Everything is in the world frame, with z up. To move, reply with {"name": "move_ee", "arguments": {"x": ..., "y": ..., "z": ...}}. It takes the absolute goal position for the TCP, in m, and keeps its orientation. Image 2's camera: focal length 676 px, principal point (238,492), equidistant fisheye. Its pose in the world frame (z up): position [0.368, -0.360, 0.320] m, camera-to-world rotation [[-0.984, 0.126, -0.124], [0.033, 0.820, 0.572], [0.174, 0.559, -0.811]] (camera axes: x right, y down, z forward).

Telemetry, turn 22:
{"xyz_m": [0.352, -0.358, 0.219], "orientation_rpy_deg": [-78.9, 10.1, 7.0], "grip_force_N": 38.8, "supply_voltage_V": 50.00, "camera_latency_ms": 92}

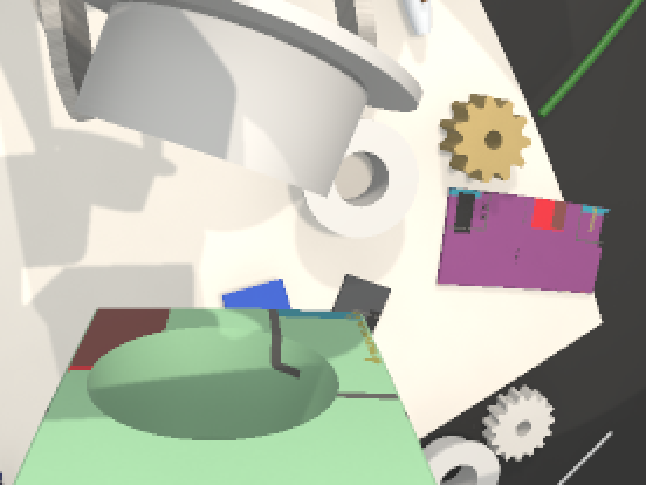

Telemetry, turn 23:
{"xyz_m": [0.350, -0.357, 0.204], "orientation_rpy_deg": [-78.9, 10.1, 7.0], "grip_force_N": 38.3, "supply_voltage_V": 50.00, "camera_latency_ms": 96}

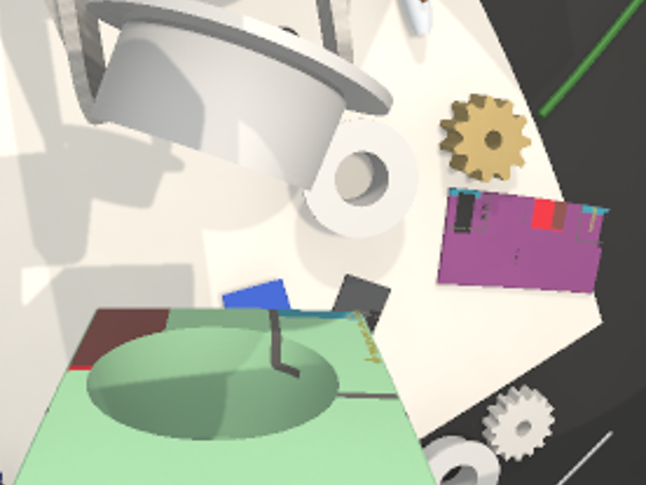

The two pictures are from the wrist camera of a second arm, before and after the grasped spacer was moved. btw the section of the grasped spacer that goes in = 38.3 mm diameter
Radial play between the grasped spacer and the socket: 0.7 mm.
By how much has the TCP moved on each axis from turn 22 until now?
[-0.002, 0.001, -0.015]
